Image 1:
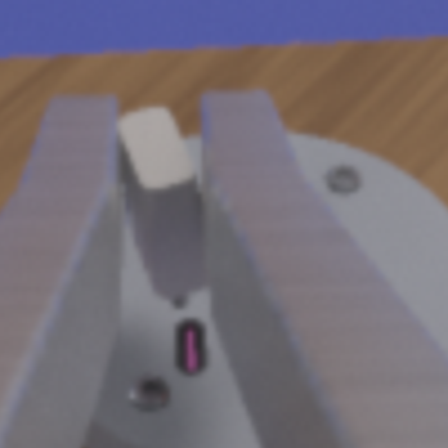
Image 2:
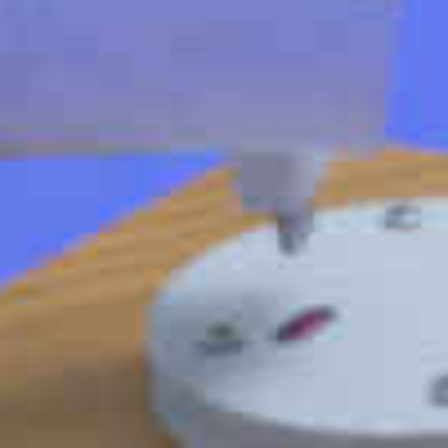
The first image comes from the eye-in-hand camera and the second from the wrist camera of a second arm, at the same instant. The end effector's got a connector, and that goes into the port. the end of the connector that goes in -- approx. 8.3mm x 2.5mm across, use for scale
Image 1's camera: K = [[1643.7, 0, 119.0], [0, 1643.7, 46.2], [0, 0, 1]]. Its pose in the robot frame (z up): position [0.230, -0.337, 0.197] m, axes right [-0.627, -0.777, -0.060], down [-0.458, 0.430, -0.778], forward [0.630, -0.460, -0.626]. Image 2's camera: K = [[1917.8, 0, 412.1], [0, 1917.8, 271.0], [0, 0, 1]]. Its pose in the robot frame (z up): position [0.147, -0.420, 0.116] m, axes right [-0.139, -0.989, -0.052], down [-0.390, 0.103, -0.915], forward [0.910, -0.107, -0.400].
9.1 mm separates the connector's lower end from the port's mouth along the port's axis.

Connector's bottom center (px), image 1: [173, 286]
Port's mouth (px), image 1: [190, 346]
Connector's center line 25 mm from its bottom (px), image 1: [157, 165]
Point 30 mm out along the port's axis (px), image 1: [183, 189]
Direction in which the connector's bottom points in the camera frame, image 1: [0.10, 0.71, 0.70]
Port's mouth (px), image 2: [305, 324]
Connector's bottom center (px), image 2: [299, 240]
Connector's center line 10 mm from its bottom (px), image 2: [284, 161]
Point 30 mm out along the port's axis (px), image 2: [284, 75]
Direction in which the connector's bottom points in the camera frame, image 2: [0.14, 0.88, 0.46]
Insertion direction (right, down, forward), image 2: [0.05, 0.92, 0.40]
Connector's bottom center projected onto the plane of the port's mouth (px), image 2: [304, 312]
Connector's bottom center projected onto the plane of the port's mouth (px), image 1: [176, 331]
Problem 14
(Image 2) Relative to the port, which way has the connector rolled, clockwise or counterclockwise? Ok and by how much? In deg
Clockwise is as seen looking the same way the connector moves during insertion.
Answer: Counterclockwise, 16 degrees
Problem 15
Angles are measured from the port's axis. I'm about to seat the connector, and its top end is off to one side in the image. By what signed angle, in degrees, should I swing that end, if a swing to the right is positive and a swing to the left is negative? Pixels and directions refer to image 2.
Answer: 6°
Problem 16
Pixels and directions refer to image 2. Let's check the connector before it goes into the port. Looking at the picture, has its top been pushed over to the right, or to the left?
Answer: Left
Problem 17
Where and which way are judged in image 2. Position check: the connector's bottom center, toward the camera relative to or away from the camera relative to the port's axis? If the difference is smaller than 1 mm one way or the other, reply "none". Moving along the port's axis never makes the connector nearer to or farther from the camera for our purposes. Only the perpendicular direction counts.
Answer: Away
